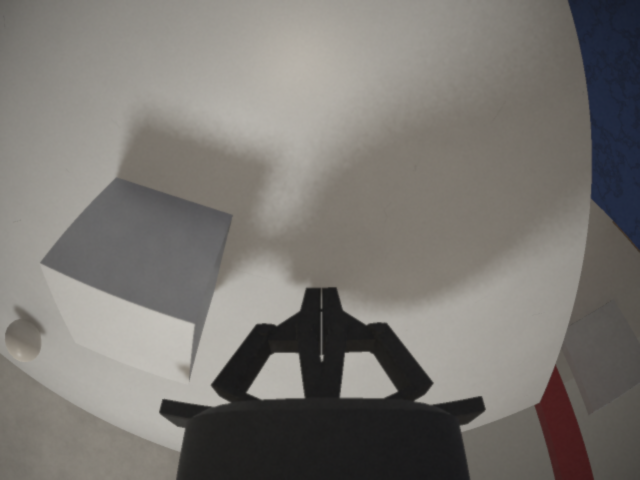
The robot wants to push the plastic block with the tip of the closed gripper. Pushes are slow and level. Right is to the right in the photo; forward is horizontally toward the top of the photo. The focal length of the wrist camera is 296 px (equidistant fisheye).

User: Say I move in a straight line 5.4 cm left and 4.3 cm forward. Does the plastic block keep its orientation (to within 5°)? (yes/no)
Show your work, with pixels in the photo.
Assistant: The push goes from (321, 294) to (171, 212).
In the photo, it goes mostly left.
The center of mass is at (144, 282). Projected to the push's height, it's at (163, 247).
The push's line passes above the center of mass.
Pushing left, above the center of mass, turns it counterclockwise.
Answer: no

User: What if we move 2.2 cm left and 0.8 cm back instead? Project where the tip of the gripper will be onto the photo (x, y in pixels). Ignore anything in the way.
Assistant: (272, 305)

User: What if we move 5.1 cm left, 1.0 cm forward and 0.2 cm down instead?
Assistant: (201, 273)
